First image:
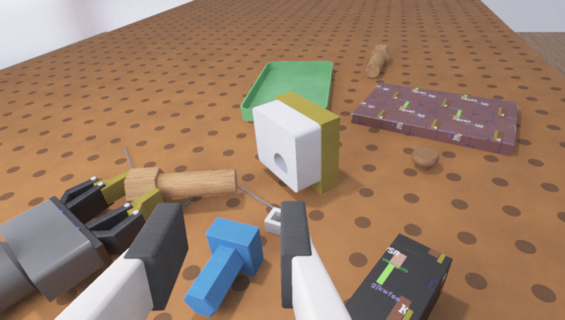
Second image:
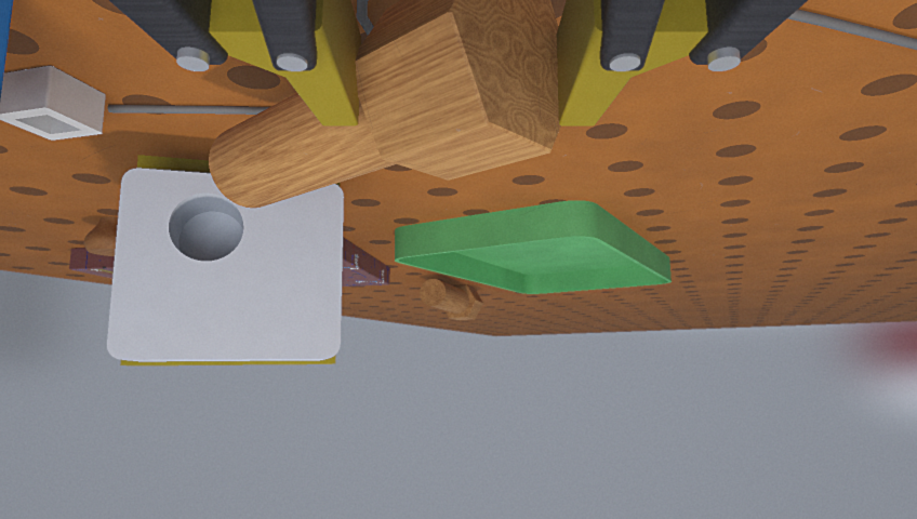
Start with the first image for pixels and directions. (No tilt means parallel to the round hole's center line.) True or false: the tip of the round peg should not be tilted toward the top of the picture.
False
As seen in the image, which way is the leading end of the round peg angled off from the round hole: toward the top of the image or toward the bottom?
bottom
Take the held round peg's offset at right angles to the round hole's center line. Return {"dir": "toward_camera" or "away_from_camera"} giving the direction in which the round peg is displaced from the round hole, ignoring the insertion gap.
{"dir": "away_from_camera"}
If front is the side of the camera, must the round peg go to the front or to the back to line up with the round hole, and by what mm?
To the front, 17.7 mm.
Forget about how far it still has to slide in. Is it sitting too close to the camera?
No
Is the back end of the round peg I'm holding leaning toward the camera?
No.
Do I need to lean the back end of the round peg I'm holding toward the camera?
Yes.
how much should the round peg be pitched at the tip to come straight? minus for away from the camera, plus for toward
-23.0°
